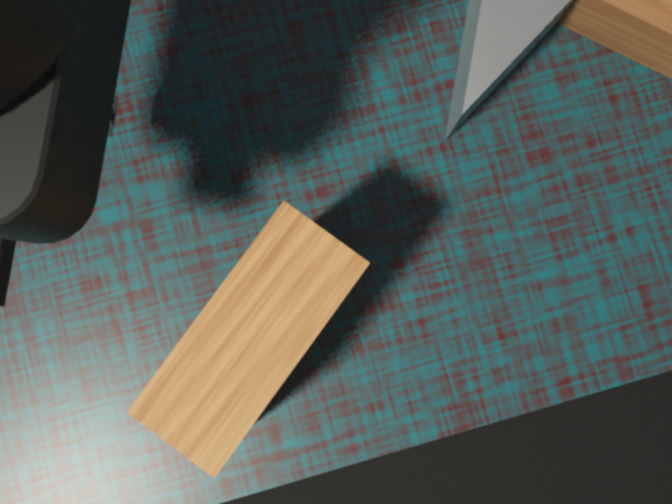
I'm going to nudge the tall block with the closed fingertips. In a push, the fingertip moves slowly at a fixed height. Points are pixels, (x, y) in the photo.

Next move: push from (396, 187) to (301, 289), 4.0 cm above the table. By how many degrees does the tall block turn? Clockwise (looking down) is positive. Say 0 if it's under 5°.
0
